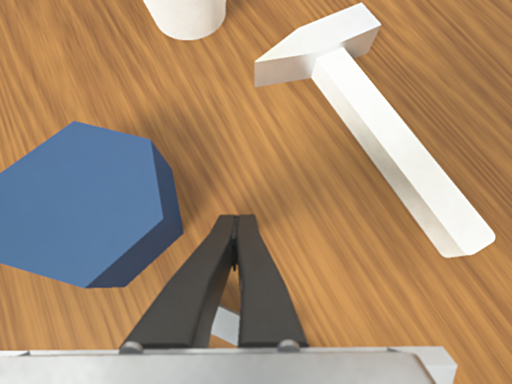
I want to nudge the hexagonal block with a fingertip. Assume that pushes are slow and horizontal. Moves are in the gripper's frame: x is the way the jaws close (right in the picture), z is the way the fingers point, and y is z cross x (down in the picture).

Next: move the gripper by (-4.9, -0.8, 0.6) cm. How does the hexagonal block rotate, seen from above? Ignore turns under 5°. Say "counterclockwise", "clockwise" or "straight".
straight

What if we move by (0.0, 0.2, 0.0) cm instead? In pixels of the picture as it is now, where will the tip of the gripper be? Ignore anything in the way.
(237, 231)

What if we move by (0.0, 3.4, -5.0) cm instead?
(233, 348)

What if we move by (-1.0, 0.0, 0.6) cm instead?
(221, 224)

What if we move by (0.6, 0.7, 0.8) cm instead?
(249, 233)

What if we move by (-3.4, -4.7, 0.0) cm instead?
(170, 146)
